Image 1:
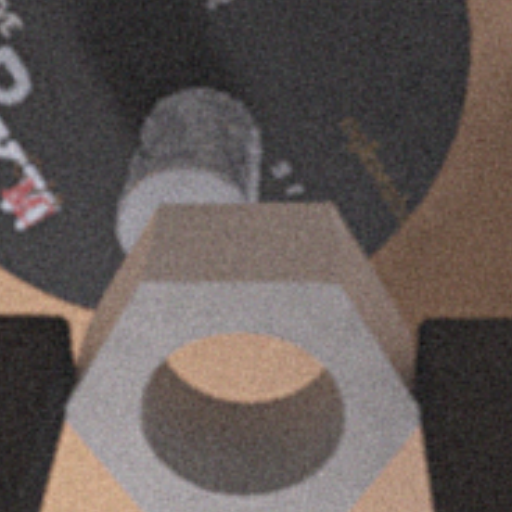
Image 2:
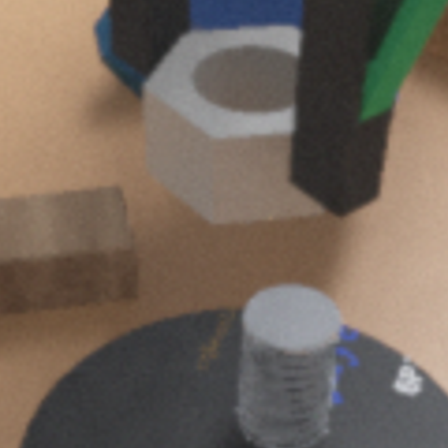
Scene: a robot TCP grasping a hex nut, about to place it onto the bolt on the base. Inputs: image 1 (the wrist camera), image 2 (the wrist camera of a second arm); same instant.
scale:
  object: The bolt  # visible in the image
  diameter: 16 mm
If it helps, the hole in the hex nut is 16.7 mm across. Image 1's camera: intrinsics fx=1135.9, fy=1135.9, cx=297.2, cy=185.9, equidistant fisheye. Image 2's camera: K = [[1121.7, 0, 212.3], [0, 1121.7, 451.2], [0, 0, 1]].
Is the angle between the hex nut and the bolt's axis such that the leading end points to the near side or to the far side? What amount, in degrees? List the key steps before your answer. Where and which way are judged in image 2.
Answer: Leading end at (250, 165)
10 mm back along its center line: (253, 102)
If it were straight, that would be at (253, 102)
The difference has a component of 0.0 px to the far side
At about 4.14 px/mm, that's 0.0 / 4.14 = 0.0 mm
Its back end leans asin(0.0 / 10) = 0° that way
Answer: 0°
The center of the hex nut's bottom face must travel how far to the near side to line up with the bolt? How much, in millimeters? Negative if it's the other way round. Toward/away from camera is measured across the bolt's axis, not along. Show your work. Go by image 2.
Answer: Image 2: leading end at (250, 165), bolt at (292, 316)
Image 1: leading end at (247, 328), bolt at (185, 229)
Let g be the gap along the axis, d the offset away from image 2's camera, and s the offset to the right in image 2
s ≈ -7.8 mm
In image 2 it looks 20.6 mm out along the axis: 0.74 g + 0.67 d + 0.02 s = 20.6
In image 1 it looks 7.1 mm across the axis (right is positive): 0.85 d - 0.53 s = 7.1
Solving: g = 24.9 mm, d = 3.5 mm
Answer: 3.5
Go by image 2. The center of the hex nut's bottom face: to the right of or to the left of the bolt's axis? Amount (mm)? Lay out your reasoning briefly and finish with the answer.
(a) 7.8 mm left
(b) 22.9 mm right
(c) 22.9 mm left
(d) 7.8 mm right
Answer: Leading end at (250, 165), bolt at (292, 316)
Gap along the axis ≈ 25.0 mm
Pushed straight on, it lands at (244, 298)
Its miss has a component of 49.4 px left
Scale that way ≈ 6.36 px/mm
Offset = 49.4 / 6.36 = 7.8 mm
Answer: a
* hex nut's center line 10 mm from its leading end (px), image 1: (243, 392)
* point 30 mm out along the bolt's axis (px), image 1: (157, 388)
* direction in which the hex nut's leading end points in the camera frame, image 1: [-0.01, -0.43, 0.90]
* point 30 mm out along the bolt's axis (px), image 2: (307, 152)
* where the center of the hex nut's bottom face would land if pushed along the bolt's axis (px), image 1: (255, 203)
